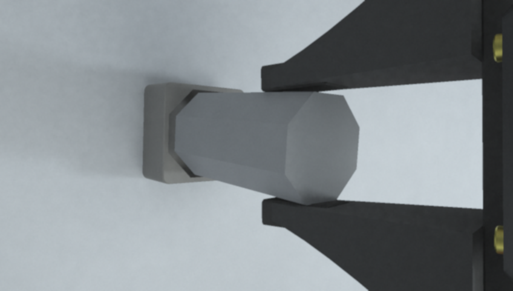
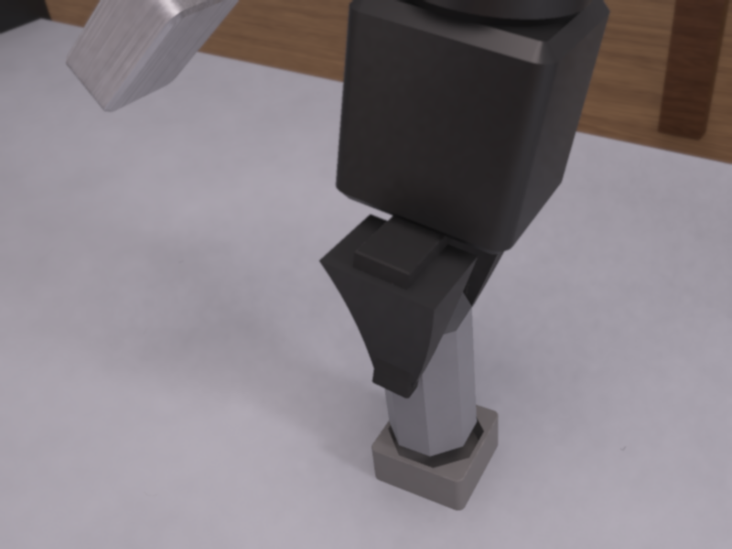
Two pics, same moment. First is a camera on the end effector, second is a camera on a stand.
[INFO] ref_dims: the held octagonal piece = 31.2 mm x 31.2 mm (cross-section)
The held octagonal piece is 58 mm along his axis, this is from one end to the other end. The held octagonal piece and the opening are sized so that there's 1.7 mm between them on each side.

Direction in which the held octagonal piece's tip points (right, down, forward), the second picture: [0.11, 0.78, 0.61]
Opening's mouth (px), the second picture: (435, 429)
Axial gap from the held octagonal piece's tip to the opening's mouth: 4.3 mm
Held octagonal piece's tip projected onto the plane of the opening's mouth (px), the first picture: (204, 133)
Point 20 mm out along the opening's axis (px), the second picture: (433, 393)
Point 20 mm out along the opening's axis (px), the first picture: (237, 136)
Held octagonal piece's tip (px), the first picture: (210, 134)
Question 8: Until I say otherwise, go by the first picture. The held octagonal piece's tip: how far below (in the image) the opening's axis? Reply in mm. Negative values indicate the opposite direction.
0.0
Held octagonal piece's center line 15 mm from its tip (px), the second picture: (429, 394)
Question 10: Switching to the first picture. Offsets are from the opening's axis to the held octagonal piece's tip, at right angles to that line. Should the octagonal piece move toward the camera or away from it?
away
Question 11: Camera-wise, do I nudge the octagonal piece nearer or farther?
farther
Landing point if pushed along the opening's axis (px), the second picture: (432, 428)
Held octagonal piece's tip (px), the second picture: (432, 421)
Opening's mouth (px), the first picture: (207, 134)
